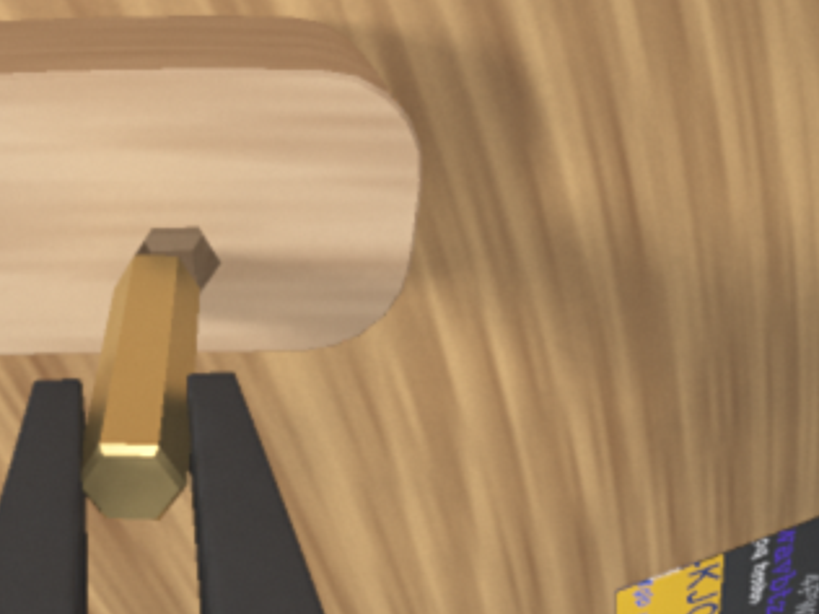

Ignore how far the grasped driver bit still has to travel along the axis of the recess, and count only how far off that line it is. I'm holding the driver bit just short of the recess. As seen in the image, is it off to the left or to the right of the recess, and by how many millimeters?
To the left, 2.2 mm
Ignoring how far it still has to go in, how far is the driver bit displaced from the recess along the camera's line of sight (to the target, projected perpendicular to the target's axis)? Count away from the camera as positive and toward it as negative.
+1.9 mm
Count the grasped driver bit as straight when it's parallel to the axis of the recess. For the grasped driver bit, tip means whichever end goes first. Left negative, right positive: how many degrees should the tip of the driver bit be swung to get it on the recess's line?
-5°
